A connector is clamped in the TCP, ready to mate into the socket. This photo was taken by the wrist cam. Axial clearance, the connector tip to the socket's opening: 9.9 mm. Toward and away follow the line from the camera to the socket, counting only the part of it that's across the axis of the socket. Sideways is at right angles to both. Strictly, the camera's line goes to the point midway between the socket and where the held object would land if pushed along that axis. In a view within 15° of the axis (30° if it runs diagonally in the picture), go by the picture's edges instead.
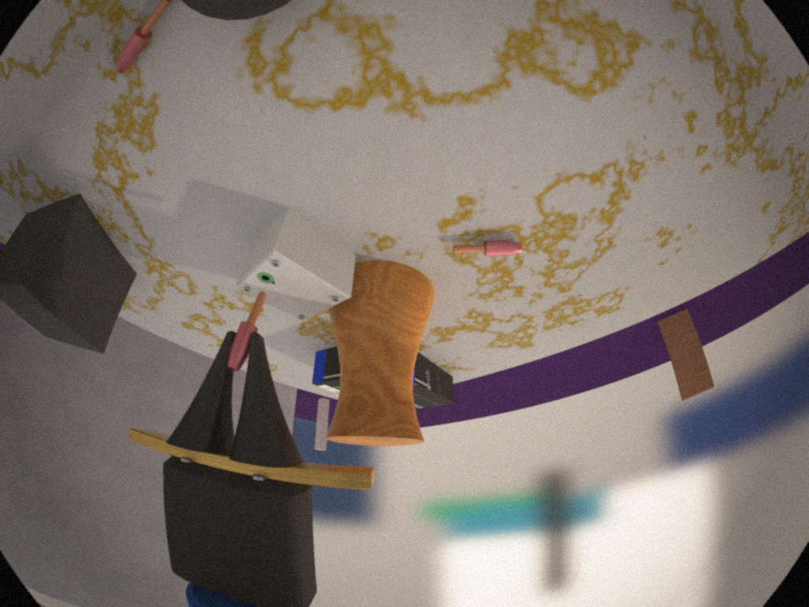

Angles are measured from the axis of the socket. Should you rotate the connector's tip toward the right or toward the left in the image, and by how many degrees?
Toward the left, 7°
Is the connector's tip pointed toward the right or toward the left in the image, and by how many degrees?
Toward the right, 7°
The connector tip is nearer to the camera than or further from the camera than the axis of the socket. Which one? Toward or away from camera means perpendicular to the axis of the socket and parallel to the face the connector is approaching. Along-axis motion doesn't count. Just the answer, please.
nearer
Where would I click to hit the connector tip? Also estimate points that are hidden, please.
(263, 293)
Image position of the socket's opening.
(265, 277)
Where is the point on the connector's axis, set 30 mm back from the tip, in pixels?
(239, 350)
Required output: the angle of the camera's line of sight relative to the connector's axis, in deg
62°
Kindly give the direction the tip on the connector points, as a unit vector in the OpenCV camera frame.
[0.13, -0.82, 0.55]
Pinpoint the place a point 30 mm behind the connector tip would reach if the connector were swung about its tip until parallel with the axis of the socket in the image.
(248, 352)
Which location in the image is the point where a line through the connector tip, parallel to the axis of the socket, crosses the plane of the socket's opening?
(268, 276)
